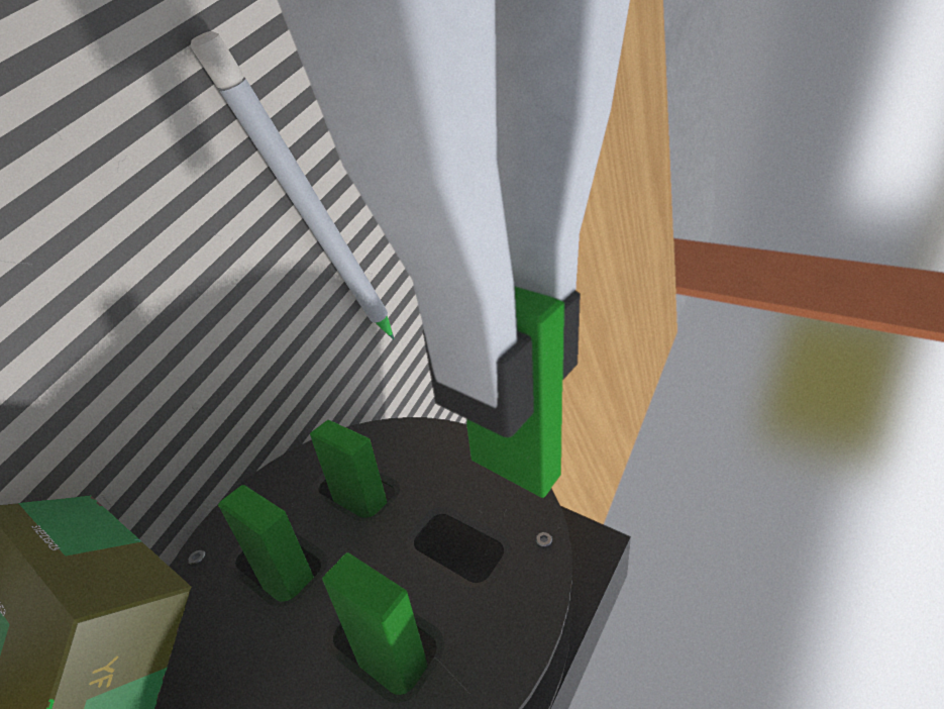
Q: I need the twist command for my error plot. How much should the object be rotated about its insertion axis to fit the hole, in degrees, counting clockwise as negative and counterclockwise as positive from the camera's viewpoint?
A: 3.3°

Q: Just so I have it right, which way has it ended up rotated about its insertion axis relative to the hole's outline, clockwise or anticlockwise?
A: Clockwise

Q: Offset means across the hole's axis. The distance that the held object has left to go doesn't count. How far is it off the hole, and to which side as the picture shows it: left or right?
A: 17.1 mm to the right

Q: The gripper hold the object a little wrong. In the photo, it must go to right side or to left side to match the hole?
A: Left side

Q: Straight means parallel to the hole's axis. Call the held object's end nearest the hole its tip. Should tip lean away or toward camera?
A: toward

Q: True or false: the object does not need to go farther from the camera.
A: False

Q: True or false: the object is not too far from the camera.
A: True

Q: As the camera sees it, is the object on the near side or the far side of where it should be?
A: the near side
